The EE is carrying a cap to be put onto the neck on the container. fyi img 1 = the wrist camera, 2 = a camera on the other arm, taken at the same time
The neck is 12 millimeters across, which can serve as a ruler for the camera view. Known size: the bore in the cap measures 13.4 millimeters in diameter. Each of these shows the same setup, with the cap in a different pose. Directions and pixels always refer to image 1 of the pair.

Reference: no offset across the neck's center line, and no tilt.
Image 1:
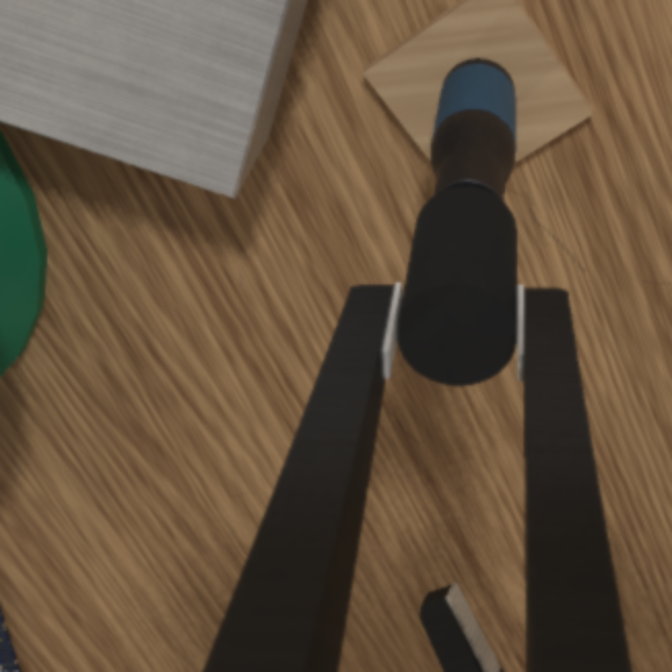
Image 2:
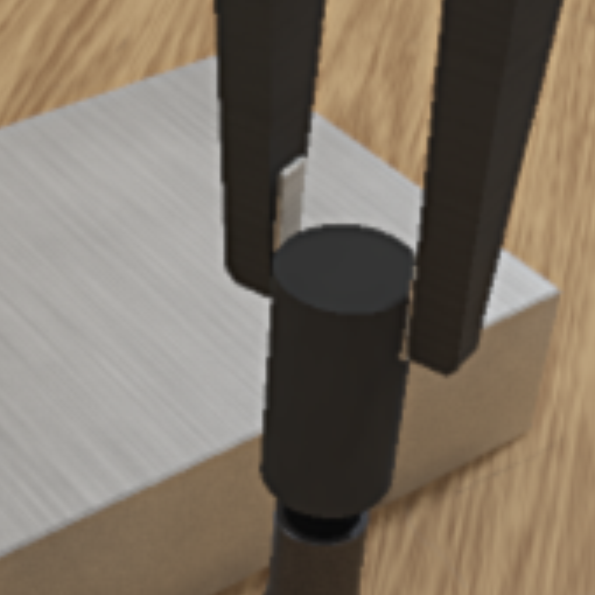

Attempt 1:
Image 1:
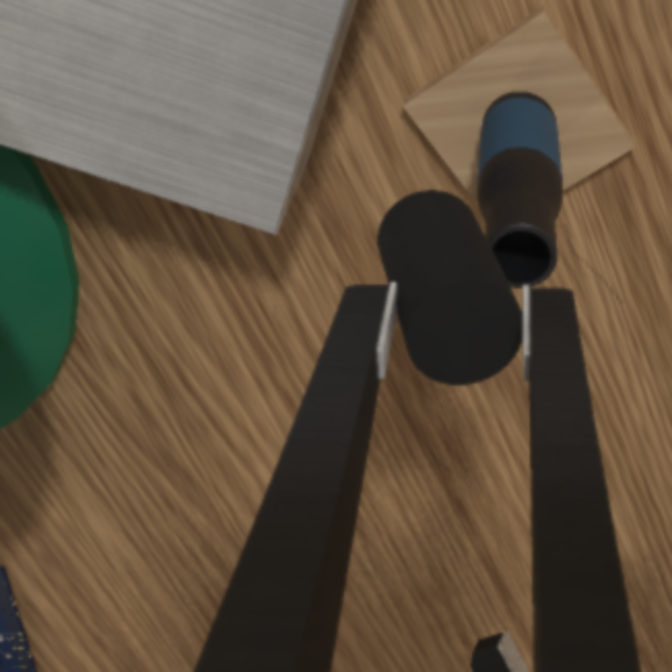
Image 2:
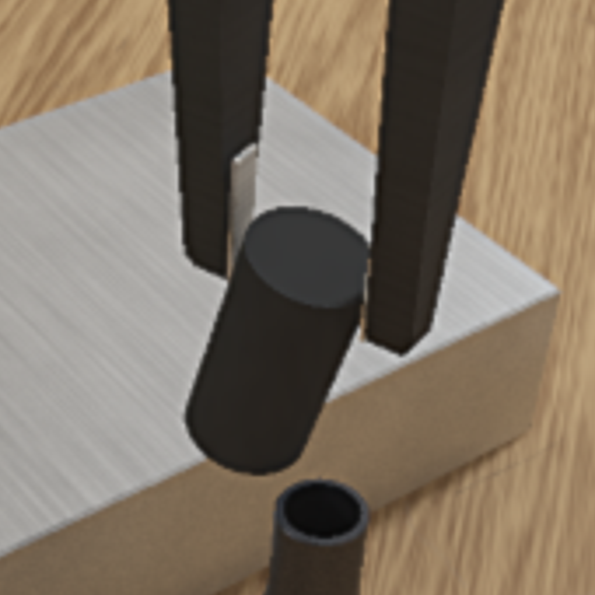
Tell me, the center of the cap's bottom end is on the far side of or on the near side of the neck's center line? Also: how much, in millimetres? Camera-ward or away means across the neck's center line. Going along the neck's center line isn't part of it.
4 mm to the near side
